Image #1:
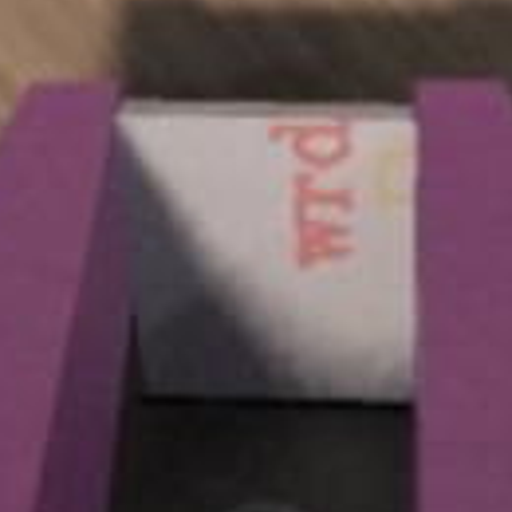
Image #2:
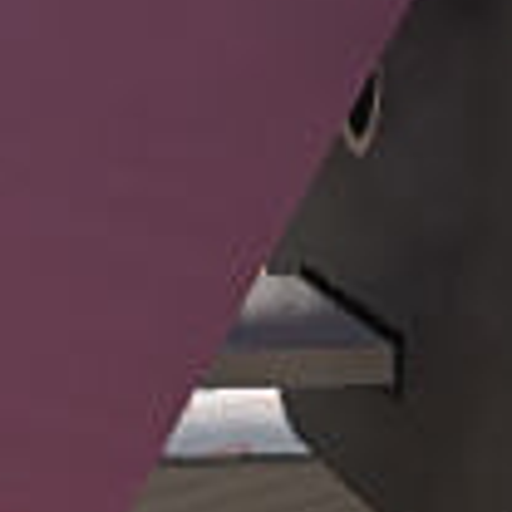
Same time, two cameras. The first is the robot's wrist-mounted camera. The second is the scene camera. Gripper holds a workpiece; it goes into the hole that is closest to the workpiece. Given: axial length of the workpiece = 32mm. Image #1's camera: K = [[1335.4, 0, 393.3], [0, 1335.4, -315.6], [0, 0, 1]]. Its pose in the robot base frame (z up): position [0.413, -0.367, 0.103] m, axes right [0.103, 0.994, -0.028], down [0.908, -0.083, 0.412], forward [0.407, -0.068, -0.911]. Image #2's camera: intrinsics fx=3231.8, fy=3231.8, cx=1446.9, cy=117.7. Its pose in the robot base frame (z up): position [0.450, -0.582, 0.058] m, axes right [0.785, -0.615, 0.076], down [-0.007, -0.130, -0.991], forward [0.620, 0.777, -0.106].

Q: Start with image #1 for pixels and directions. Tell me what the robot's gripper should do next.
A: It's lined up and straight, so guide it straight in.
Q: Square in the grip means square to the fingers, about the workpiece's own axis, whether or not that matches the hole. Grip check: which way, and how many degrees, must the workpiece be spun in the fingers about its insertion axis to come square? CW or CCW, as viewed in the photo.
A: CCW 2°
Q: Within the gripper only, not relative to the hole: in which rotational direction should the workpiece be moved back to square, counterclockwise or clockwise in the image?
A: Counterclockwise
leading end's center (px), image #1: (280,387)
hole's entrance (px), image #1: (282,388)
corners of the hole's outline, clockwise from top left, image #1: (145,366), (423,374), (422,410), (137,401)
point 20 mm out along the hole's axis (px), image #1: (275,223)
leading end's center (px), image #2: (344,326)
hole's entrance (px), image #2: (349,329)
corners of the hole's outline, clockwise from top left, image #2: (302,264), (403,339), (400,401), (300,319)
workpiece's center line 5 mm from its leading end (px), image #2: (258,329)
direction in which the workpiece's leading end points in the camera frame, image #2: [0.84, 0.00, 0.54]
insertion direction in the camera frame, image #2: [0.85, 0.01, 0.53]
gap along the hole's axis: 0 mm
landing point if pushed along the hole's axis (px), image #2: (349,326)
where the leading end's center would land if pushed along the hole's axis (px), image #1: (280,390)
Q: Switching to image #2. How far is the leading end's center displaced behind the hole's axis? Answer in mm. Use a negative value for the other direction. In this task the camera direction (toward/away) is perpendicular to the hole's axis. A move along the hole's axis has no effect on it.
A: 0
